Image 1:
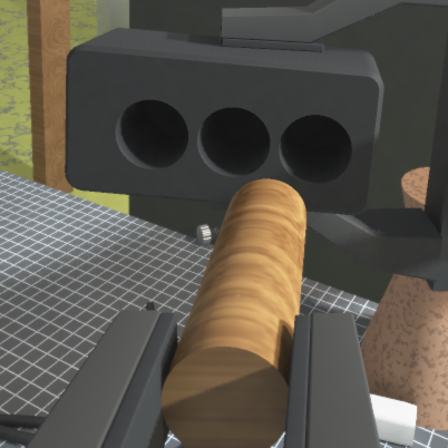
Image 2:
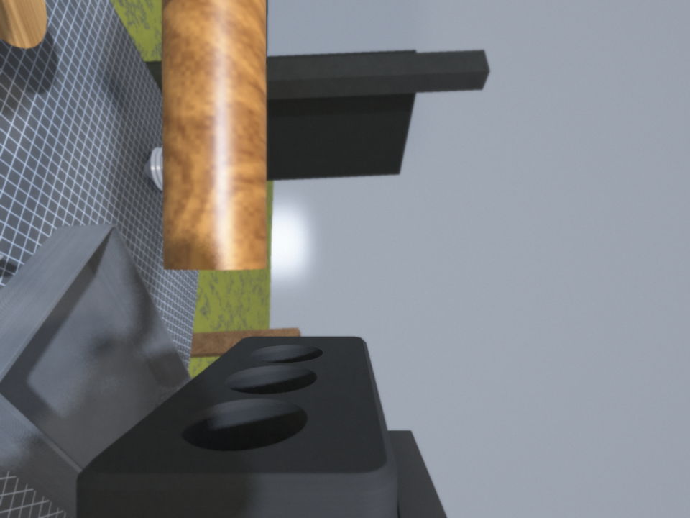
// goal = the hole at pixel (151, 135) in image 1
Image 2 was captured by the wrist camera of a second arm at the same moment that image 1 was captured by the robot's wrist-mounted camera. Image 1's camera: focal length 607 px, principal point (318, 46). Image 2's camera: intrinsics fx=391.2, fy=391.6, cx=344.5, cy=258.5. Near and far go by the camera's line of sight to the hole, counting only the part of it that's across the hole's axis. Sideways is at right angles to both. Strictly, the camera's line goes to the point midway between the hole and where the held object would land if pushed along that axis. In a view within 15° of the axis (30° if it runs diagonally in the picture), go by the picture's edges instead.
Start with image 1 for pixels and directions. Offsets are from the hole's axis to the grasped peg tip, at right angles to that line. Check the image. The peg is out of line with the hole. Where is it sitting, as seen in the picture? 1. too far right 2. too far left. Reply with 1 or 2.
1
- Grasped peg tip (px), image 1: (267, 215)
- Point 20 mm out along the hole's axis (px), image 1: (123, 168)
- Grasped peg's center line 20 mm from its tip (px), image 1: (255, 270)
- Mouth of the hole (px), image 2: (286, 353)
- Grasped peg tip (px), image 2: (216, 268)
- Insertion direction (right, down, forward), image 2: [0.00, 1.00, 0.01]
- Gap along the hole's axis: 20.9 mm
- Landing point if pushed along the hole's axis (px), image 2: (217, 398)
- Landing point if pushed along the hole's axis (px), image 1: (276, 174)
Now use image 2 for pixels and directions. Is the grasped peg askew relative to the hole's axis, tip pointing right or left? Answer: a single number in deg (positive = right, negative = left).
0
